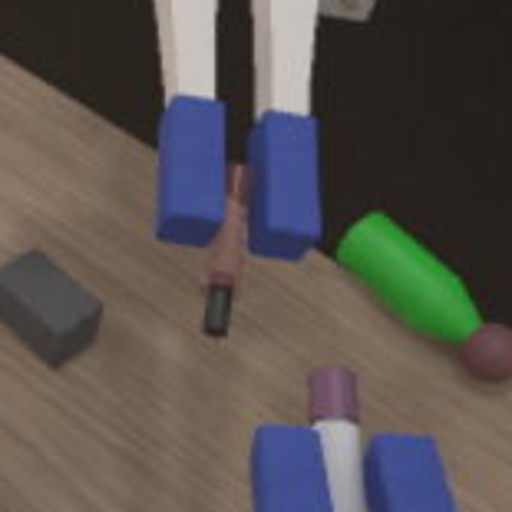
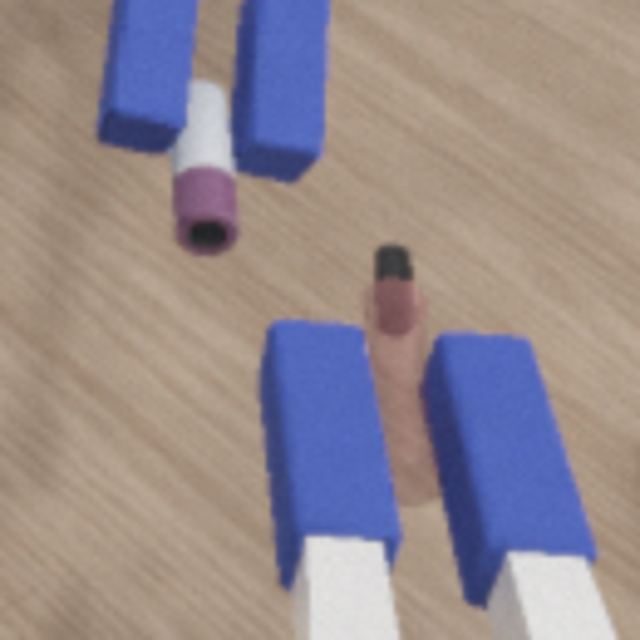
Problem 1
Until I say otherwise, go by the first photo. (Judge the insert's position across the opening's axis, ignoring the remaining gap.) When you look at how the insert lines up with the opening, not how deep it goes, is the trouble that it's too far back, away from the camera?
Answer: No
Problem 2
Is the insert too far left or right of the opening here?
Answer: left
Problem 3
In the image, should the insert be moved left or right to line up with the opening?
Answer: Right
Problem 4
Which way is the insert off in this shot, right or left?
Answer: It's off to the left.
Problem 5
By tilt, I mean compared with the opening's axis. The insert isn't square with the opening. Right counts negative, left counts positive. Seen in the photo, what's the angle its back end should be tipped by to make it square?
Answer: 7°
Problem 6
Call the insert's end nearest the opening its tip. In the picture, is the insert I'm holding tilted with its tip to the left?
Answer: Yes
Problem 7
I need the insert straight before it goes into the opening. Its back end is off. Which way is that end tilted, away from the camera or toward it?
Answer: Away from the camera.
